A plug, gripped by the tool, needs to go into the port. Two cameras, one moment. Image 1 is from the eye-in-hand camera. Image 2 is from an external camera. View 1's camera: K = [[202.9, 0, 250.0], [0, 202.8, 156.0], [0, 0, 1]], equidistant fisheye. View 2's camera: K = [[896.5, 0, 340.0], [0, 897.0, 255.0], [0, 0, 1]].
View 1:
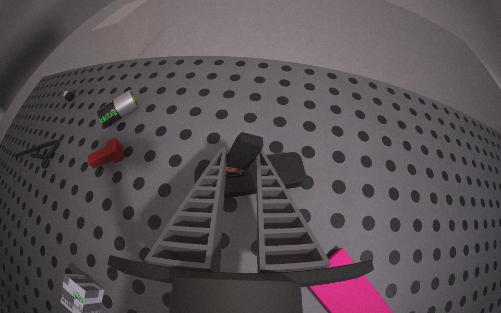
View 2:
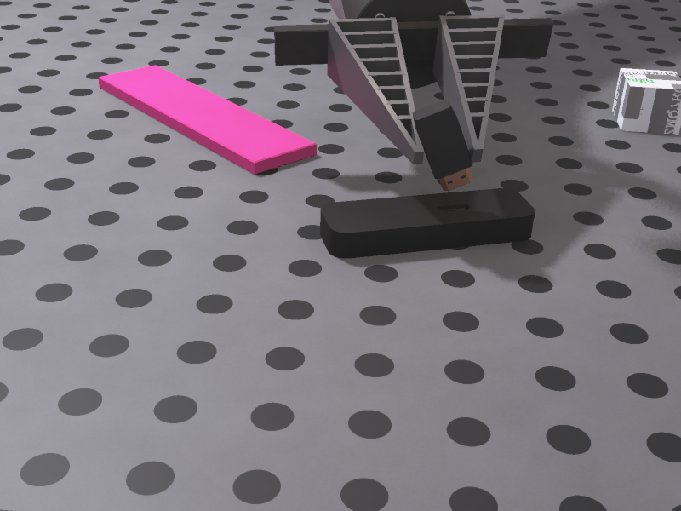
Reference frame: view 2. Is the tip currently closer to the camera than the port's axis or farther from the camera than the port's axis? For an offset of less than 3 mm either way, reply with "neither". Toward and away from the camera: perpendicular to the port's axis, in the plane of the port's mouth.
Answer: neither
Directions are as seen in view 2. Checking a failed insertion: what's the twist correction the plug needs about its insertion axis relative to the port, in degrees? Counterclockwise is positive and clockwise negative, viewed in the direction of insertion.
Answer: 8°
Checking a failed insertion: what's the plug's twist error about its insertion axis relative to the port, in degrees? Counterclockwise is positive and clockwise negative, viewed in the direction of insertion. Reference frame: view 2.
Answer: -8°
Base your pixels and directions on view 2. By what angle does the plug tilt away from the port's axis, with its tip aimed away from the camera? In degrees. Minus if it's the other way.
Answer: 13
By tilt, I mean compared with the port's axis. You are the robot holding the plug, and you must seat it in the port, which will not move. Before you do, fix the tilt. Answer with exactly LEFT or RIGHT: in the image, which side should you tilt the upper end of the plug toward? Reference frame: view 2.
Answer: RIGHT
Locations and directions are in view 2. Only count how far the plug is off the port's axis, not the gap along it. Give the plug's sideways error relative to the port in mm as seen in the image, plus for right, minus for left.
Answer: +0.9 mm
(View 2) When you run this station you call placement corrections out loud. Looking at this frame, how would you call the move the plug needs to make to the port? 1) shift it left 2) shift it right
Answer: 1
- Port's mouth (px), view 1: [235, 174]
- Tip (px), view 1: [232, 169]
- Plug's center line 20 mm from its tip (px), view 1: [241, 155]
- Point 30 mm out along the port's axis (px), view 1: [231, 157]
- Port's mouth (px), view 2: [453, 207]
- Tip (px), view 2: [458, 184]
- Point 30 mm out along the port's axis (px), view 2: [460, 144]
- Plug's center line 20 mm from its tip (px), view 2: [445, 147]
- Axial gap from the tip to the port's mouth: 11.0 mm
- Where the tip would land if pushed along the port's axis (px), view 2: [455, 207]
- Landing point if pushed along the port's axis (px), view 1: [234, 175]
